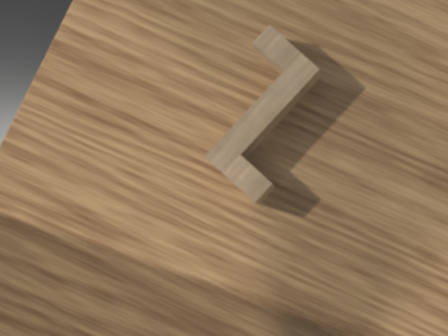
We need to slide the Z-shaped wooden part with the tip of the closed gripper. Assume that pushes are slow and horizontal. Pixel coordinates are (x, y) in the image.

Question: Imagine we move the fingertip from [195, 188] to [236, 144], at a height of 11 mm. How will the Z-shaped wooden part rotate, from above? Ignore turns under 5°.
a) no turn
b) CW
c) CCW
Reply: a
